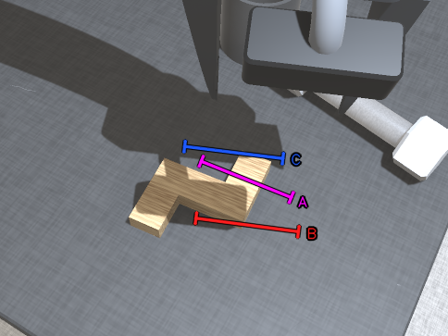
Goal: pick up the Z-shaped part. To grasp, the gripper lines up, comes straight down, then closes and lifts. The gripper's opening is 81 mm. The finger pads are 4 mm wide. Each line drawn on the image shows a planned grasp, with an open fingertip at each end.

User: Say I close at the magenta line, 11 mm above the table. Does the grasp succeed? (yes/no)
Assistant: yes
